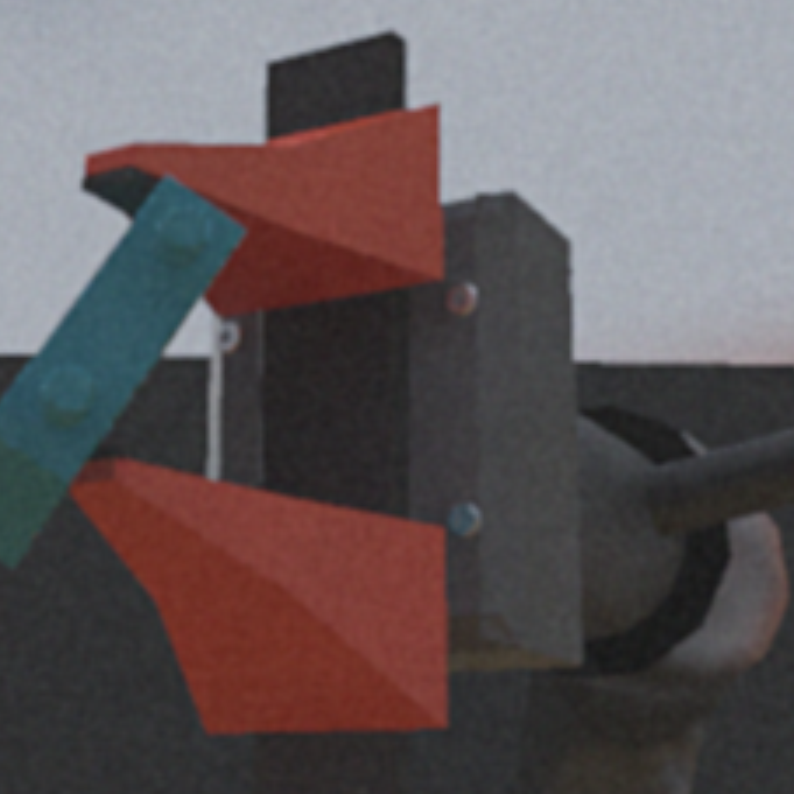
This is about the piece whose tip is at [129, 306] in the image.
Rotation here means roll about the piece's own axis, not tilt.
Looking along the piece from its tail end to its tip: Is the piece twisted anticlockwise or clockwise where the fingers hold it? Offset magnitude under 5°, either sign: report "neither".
Anticlockwise

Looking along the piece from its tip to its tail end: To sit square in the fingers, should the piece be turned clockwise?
No

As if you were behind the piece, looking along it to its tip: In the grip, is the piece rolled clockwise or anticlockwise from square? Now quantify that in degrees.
Anticlockwise, 32°

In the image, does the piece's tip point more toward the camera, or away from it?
Toward
